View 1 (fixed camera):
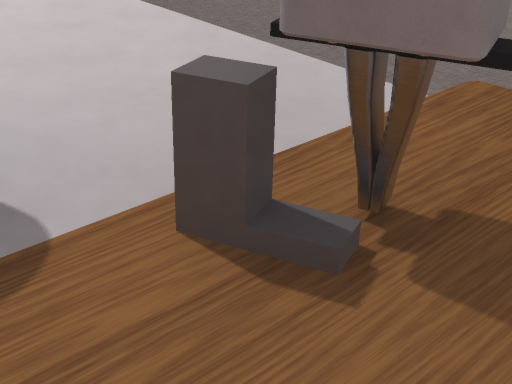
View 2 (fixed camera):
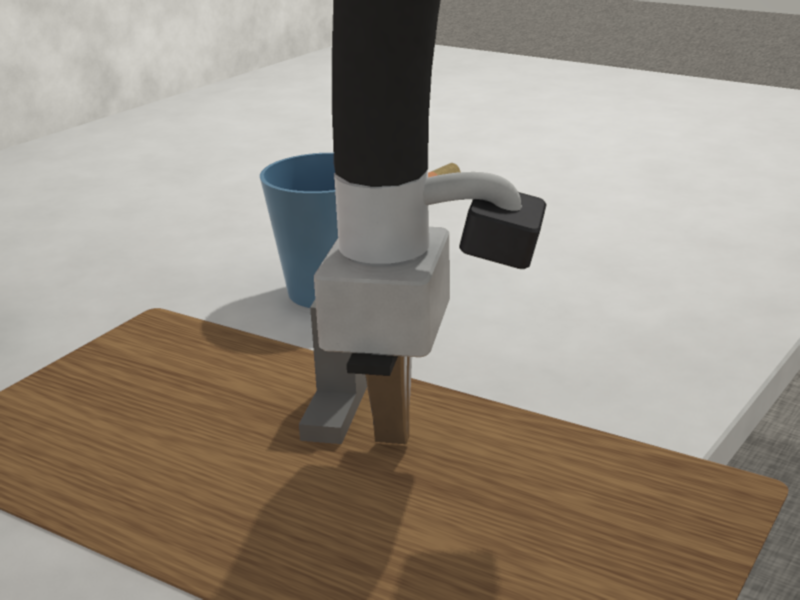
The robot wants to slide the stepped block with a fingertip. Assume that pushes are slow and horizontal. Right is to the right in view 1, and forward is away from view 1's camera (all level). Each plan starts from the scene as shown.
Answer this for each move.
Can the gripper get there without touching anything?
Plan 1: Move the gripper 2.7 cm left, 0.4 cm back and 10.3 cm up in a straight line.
Yes.
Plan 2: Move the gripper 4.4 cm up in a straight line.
Yes.
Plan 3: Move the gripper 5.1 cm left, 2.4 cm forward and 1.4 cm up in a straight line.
Yes.
